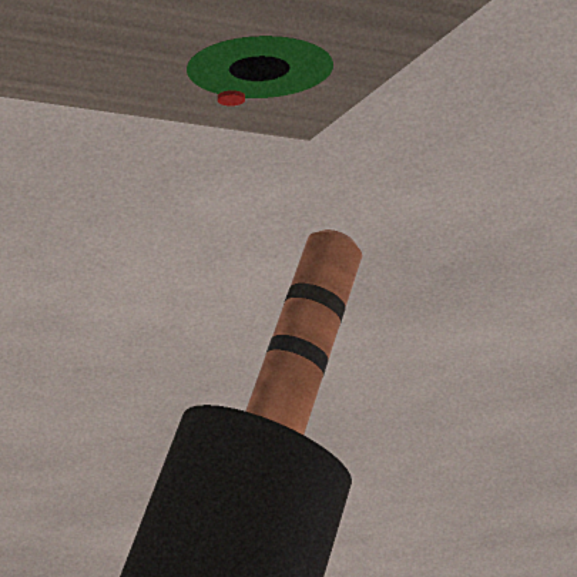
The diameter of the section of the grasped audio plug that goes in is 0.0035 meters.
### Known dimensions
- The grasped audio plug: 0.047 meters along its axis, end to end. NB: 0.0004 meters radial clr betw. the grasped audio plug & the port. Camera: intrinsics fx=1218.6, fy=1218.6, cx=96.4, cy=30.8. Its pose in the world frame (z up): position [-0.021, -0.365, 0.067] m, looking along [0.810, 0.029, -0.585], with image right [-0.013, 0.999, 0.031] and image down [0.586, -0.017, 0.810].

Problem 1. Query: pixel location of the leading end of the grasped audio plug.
[337, 240]

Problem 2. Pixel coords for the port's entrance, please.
[259, 68]

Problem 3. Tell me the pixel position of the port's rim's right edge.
[290, 66]

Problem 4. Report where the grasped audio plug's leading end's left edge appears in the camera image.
[318, 235]

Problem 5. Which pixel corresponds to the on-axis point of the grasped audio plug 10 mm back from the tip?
[287, 385]

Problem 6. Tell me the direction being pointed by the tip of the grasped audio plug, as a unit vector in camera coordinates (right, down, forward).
[0.39, -0.75, 0.53]

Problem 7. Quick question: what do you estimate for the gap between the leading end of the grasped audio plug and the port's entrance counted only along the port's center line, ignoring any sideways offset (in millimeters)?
13.0

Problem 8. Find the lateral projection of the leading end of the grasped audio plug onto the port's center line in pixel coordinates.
[267, 251]

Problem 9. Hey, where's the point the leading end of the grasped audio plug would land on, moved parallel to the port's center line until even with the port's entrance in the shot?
[323, 52]

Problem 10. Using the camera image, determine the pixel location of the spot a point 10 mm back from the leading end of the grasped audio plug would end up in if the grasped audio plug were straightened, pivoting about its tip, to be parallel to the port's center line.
[349, 406]

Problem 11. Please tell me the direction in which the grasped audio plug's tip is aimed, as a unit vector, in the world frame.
[-0.01, 0.42, -0.91]

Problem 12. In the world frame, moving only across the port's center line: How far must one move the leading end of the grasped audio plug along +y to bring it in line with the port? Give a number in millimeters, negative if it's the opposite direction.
-3.9

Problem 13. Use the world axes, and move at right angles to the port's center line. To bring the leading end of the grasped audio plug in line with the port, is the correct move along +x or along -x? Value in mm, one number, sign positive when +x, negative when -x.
2.6

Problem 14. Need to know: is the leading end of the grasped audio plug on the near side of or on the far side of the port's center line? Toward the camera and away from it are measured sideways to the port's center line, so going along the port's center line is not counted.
Near side

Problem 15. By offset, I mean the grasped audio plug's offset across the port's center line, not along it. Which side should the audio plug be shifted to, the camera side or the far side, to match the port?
The far side, 1.9 mm.

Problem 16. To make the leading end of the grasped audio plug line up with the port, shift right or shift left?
Left

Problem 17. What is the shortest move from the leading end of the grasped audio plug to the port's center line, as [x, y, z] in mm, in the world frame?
[2.6, -3.9, -0.6]

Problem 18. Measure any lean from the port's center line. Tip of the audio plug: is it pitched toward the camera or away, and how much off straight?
Away, 12°

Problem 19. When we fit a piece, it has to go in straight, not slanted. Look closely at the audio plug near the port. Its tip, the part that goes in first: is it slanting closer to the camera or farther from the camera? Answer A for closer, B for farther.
B
